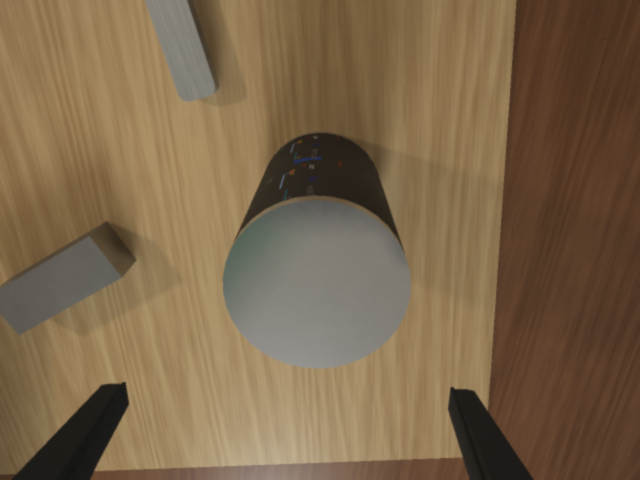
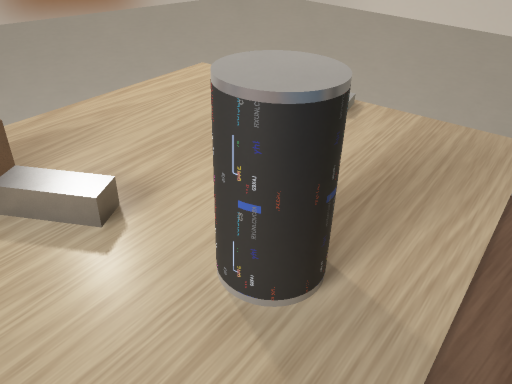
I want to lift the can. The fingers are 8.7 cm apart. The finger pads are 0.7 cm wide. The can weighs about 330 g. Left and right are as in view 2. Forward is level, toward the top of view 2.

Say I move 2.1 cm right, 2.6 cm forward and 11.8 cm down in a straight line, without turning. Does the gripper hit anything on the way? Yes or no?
No
